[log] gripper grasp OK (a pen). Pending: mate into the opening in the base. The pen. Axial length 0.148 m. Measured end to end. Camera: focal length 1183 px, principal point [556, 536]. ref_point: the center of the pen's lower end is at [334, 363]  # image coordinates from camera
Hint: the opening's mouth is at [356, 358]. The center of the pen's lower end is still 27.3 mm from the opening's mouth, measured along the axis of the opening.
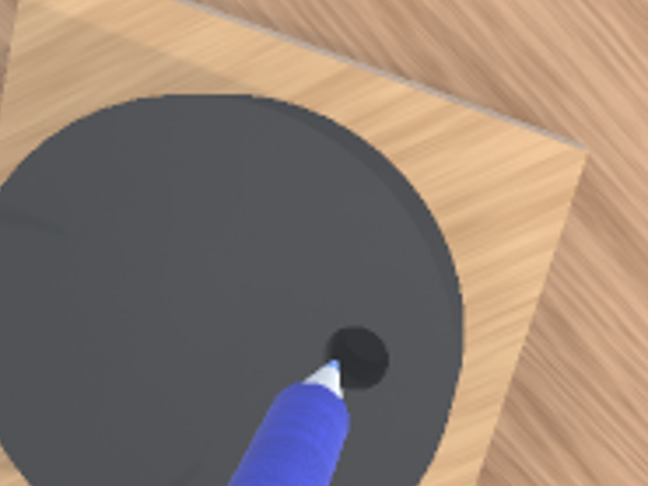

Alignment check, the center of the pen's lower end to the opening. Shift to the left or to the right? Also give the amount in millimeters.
left, 0.9 mm
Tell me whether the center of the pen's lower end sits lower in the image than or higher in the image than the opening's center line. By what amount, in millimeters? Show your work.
Leading end at [334, 363], opening at [356, 358]
Gap along the axis ≈ 27.3 mm
Pushed straight in, it lands at [359, 329]
Its miss has a component of 29.6 px toward the top of the picture
Scale that way ≈ 5.72 px/mm
Offset = 29.6 / 5.72 = 5.2 mm
Final answer: higher, 5.2 mm
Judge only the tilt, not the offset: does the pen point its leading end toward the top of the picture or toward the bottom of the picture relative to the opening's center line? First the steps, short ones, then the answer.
Leading end at [334, 363]
30 mm back along its center line: [301, 437]
If it were straight, that would be at [296, 415]
The difference has a component of 22.4 px toward the bottom of the picture
At about 7.58 px/mm, that's 22.4 / 7.58 = 3.0 mm
Its tail end leans asin(3.0 / 30) = 6° that way, so its leading end points toward the top of the picture
Final answer: up
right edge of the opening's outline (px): [388, 358]
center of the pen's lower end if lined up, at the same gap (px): [330, 397]
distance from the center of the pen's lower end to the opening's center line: 5.3 mm
